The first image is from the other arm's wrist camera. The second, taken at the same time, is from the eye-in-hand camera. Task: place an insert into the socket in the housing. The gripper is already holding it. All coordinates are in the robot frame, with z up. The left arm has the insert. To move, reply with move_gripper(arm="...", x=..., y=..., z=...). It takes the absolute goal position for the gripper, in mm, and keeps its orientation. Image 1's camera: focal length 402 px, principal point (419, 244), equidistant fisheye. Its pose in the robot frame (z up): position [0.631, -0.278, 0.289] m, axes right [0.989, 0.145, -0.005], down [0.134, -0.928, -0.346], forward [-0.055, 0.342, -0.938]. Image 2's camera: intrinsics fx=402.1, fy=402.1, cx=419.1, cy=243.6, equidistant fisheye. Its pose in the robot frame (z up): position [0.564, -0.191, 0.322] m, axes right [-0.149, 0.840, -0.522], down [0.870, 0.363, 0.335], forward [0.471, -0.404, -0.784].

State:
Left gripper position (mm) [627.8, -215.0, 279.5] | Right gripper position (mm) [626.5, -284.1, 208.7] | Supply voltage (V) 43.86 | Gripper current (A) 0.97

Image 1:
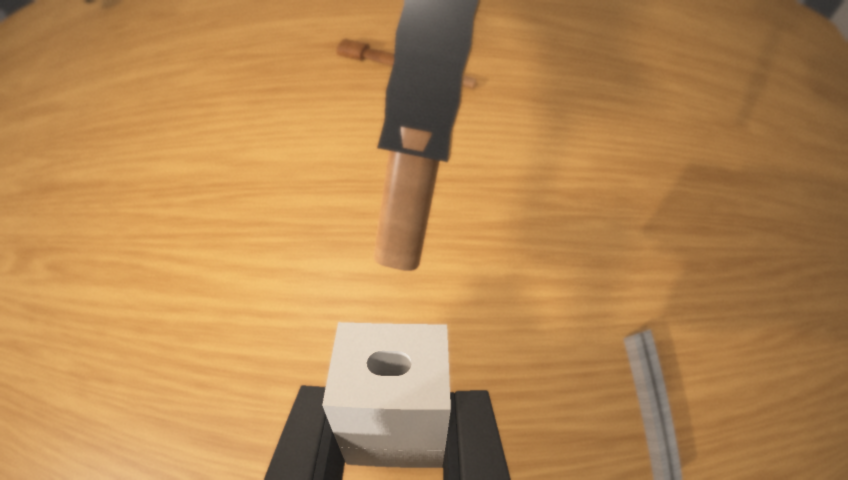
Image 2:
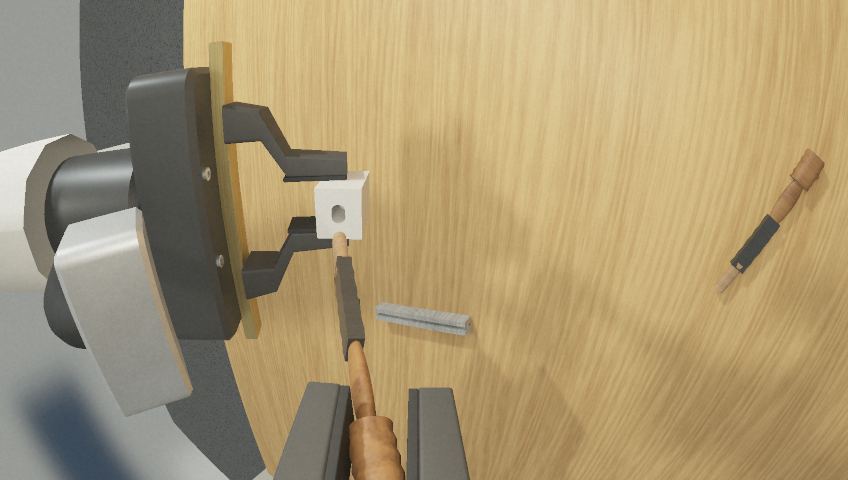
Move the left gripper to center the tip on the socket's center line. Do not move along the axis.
move_gripper(arm="left", x=626.6, y=-218.1, z=281.3)
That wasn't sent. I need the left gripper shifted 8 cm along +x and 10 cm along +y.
move_gripper(arm="left", x=707.8, y=-115.0, z=279.5)
